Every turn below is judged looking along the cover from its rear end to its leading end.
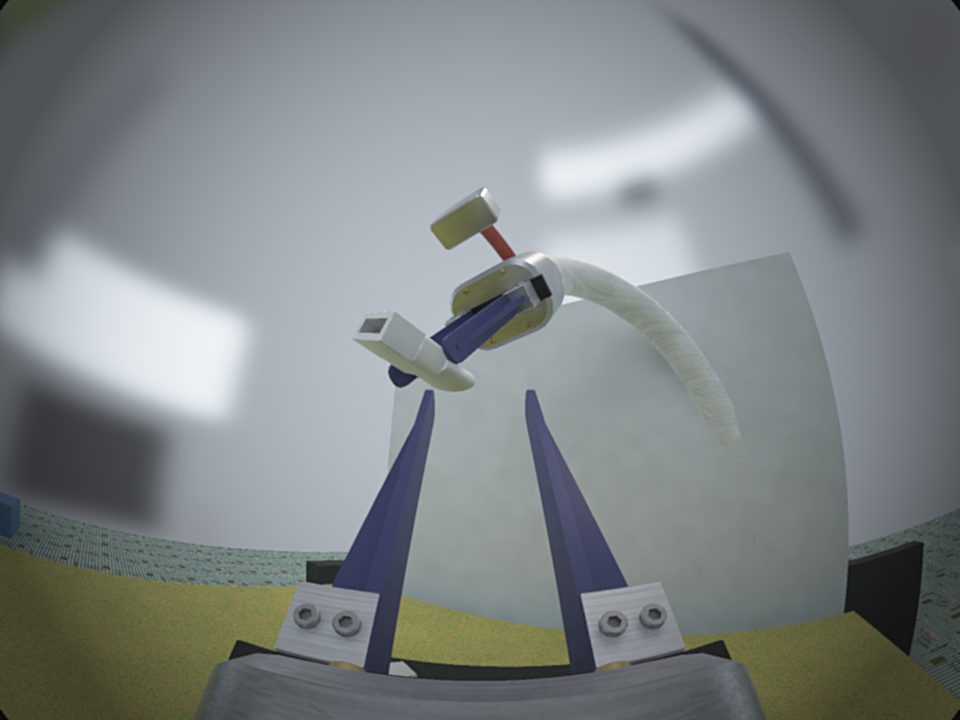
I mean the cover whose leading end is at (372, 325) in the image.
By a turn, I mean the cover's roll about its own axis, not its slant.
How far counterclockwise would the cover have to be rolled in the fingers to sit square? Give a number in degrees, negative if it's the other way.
-28

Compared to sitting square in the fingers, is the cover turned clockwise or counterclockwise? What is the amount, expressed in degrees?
Counterclockwise, 28°

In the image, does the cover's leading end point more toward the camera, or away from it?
Toward
